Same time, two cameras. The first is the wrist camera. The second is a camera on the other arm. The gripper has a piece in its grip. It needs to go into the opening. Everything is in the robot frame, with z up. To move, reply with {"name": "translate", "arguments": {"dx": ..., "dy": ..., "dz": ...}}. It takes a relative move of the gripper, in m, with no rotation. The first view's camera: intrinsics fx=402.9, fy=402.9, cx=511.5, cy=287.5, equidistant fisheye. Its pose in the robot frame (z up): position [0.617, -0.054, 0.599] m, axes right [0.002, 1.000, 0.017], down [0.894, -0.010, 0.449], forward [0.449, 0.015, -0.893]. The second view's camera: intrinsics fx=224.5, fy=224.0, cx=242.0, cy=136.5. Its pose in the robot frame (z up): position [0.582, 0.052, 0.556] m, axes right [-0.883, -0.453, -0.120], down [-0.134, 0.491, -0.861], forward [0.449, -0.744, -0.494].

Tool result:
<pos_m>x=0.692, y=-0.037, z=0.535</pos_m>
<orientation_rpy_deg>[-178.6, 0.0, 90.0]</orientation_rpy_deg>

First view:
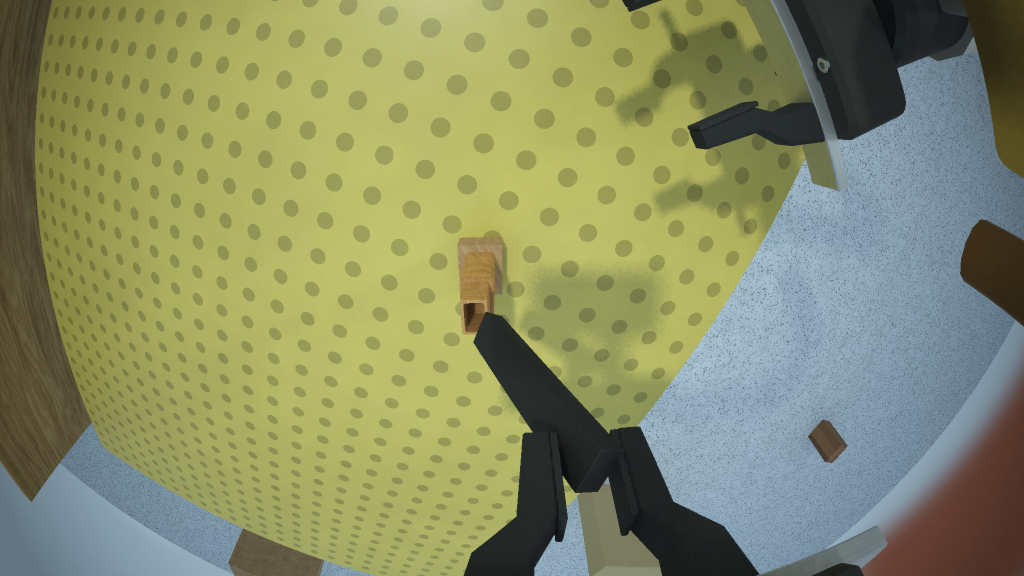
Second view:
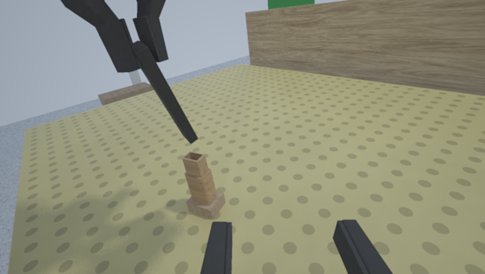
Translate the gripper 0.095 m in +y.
{"name": "translate", "arguments": {"dx": 0.000, "dy": 0.095, "dz": 0.000}}
